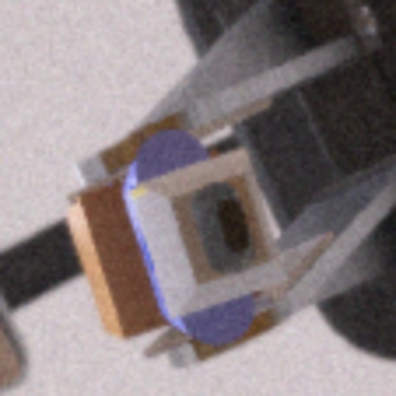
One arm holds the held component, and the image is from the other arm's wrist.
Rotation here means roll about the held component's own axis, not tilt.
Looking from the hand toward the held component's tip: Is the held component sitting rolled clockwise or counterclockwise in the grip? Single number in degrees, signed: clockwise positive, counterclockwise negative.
-8
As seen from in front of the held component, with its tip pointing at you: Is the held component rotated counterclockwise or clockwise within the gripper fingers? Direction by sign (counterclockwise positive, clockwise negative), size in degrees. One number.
-8
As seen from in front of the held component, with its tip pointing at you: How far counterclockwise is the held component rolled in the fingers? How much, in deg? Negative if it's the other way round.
-8
